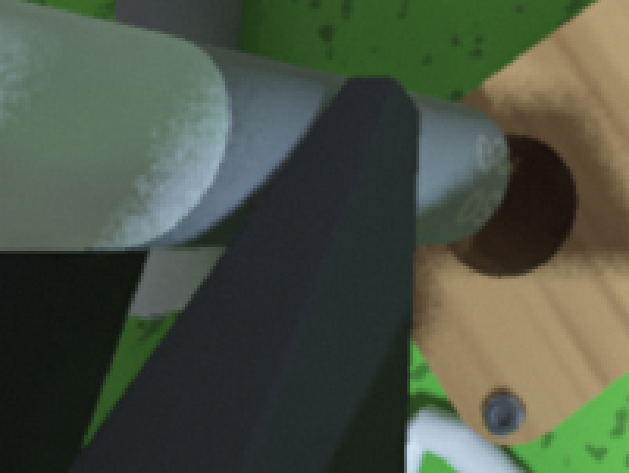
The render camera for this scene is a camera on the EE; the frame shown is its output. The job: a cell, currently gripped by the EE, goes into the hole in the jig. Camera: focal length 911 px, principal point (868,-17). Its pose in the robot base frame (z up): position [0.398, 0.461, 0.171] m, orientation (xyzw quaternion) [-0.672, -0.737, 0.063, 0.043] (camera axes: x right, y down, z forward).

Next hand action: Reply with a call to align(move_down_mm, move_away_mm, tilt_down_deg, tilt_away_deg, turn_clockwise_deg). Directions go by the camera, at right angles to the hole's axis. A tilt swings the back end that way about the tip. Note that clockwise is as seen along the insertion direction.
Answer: align(5.5, -3.2, 8, -7, 0)

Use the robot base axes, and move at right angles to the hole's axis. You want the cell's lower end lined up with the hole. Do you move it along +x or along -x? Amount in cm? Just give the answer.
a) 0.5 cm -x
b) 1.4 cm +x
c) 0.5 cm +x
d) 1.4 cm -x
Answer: c

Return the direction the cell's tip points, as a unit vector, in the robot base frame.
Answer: [0.10, 0.15, -0.98]

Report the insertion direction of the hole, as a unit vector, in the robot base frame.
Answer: [0.00, 0.00, -1.00]

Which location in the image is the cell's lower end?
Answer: (447,173)

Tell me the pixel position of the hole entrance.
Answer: (507,204)

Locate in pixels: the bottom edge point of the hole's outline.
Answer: (514,277)

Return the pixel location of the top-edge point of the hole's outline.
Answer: (500,134)

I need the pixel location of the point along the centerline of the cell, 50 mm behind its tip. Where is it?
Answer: (73,132)

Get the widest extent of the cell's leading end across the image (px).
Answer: 144 px

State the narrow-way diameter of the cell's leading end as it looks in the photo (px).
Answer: 120 px

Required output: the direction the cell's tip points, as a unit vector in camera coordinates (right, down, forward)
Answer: [0.17, 0.26, 0.95]

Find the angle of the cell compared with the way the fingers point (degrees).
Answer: 66°

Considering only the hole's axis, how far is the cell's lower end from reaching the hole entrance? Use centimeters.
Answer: 1.0 cm

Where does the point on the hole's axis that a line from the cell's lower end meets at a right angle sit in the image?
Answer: (474,211)

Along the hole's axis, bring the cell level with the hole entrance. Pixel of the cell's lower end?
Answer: (481,169)
